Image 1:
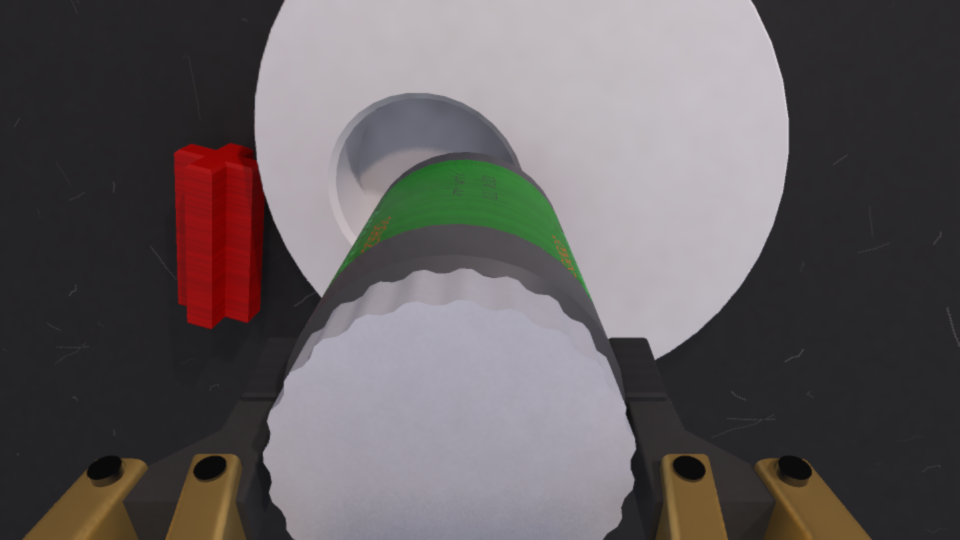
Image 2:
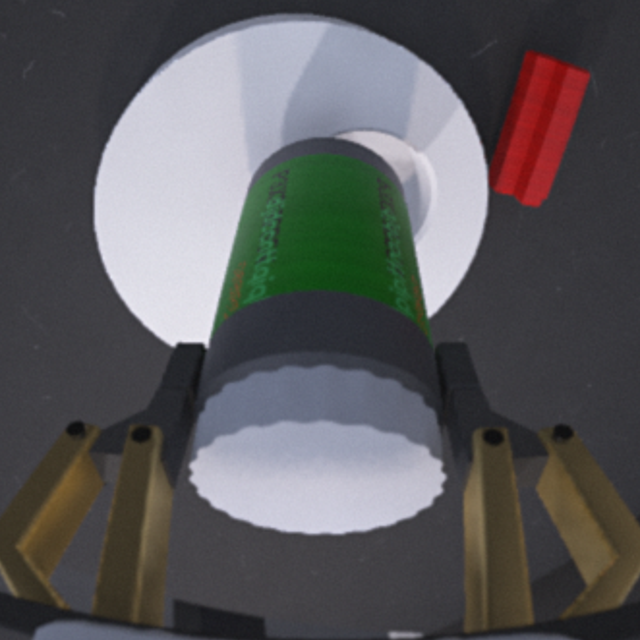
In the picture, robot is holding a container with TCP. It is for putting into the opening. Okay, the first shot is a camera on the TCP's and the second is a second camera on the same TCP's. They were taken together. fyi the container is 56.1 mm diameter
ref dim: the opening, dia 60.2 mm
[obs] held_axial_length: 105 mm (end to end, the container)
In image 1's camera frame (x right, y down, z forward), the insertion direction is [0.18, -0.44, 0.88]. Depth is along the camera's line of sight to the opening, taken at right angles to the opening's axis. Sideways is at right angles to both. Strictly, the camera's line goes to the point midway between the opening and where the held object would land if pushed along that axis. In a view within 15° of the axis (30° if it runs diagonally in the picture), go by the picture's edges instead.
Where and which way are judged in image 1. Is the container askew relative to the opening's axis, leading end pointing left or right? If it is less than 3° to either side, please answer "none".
left
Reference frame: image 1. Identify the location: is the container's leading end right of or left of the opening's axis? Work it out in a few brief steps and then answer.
Leading end at [465, 245], opening at [424, 196]
Gap along the axis ≈ 15.9 mm
Pushed straight in, it lands at [475, 225]
Its miss has a component of 58.1 px right
Scale that way ≈ 3.18 px/mm
Offset = 58.1 / 3.18 = 18.3 mm
Answer: right
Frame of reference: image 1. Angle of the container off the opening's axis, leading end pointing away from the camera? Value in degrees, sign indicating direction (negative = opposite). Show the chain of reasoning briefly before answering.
Leading end at [465, 245]
50 mm back along its center line: [460, 314]
If it were straight, that would be at [422, 335]
The difference has a component of 34.3 px towards the camera
At about 3.72 px/mm, that's 34.3 / 3.72 = 9.2 mm
Its rear end leans asin(9.2 / 50) = 11° that way, so its leading end points away from the camera
Answer: +11
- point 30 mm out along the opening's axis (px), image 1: [397, 233]
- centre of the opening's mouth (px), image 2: [360, 205]
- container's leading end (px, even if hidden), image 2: [325, 206]
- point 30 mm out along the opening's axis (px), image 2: [378, 244]
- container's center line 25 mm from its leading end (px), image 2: [324, 250]
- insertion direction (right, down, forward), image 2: [-0.18, -0.58, 0.80]
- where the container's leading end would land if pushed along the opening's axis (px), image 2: [319, 188]
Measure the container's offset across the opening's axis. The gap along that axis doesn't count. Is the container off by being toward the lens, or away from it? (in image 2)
Toward the lens, 13.9 mm.
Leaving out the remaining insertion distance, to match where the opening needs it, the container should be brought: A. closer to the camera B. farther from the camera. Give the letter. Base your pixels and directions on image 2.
B
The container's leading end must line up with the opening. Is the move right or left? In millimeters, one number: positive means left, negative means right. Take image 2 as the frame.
-11.9
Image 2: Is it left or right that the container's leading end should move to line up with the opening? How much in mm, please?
11.9 mm right
